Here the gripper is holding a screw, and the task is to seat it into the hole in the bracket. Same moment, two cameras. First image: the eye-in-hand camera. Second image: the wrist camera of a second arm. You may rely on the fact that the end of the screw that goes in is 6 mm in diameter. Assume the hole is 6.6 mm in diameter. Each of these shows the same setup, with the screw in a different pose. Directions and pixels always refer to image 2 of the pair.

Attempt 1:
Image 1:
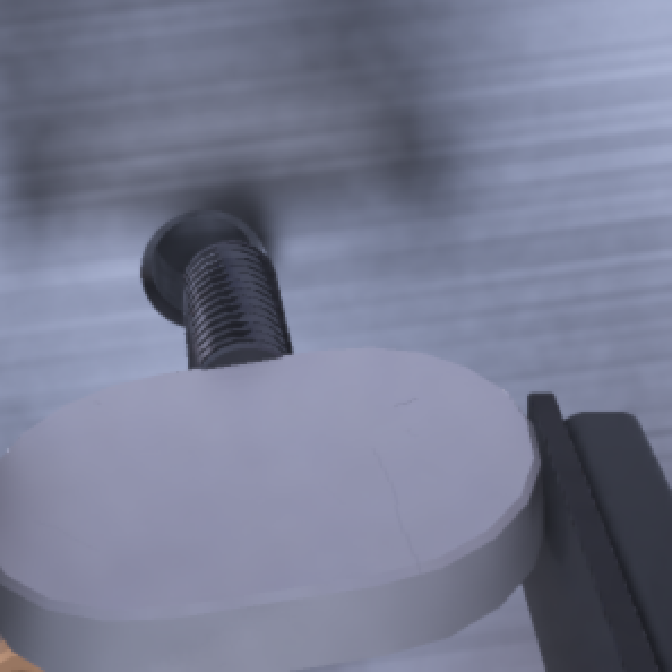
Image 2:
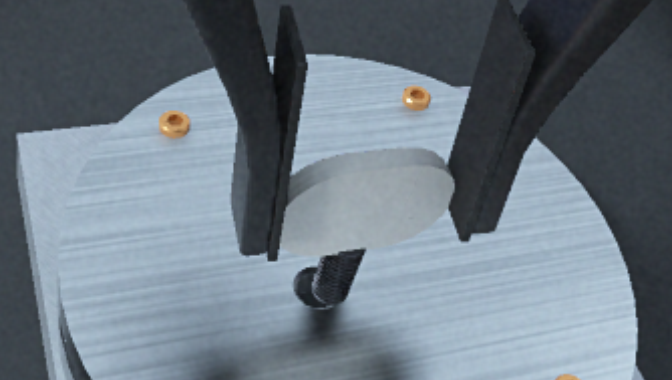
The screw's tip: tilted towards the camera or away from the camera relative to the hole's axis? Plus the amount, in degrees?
1° away
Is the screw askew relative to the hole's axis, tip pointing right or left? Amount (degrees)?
2° left
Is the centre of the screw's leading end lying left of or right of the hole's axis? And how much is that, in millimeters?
1.7 mm right
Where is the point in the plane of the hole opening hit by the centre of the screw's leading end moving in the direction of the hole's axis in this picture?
(329,290)

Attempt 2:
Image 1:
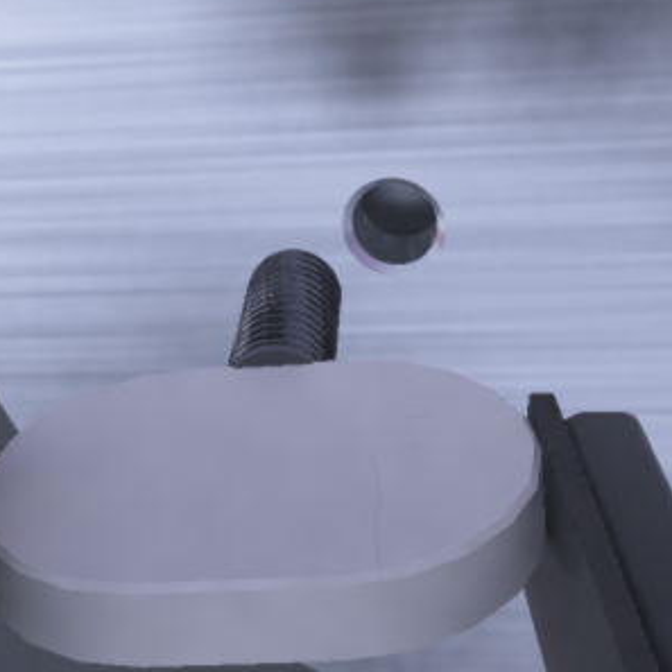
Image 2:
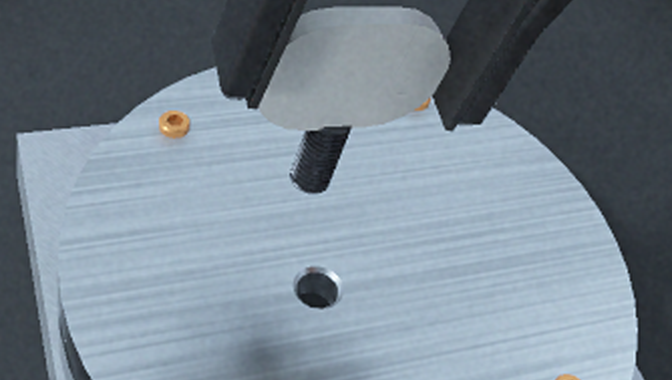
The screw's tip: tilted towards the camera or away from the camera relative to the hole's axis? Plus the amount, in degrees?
2° towards
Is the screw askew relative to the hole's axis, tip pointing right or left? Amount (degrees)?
4° left
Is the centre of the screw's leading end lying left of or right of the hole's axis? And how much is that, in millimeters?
5.6 mm left
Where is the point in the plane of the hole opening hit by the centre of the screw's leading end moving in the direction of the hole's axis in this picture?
(286,267)

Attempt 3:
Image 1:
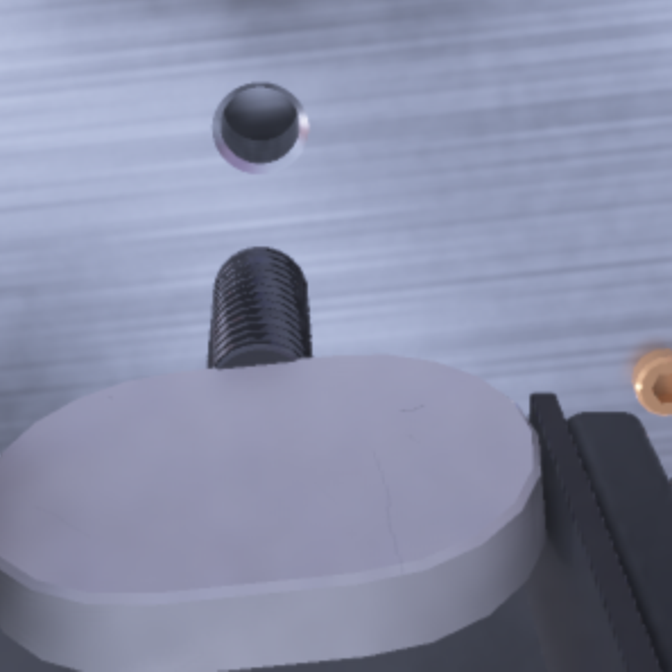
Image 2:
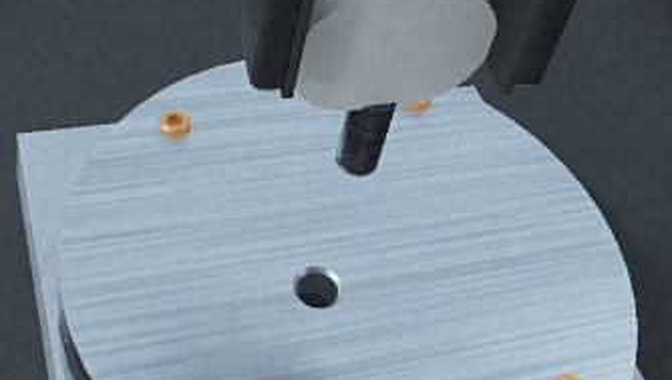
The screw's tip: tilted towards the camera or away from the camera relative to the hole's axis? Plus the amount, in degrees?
0°
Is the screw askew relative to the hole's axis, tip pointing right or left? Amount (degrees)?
0°
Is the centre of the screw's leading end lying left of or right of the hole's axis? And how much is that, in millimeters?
0.0 mm
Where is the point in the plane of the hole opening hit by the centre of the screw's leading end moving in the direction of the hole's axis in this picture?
(318,287)

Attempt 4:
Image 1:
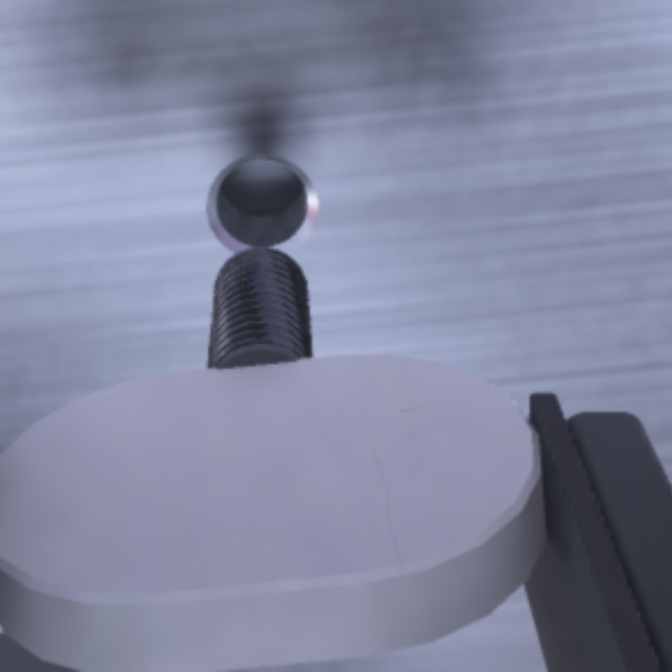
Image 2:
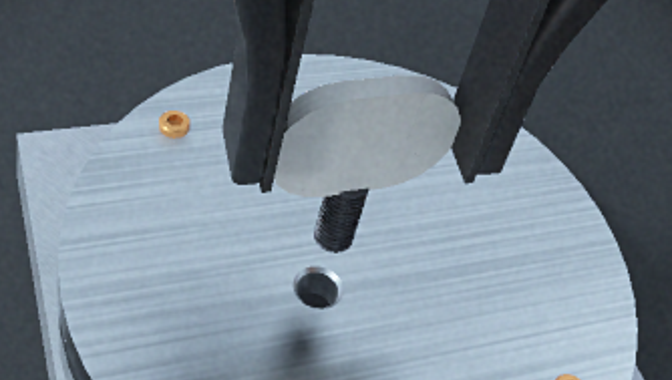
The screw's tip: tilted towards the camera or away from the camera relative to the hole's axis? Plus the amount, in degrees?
0°
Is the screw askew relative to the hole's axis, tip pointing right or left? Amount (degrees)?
0°
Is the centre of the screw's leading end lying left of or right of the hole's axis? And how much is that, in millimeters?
0.0 mm
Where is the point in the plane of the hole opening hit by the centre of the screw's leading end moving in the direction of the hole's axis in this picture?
(317,288)
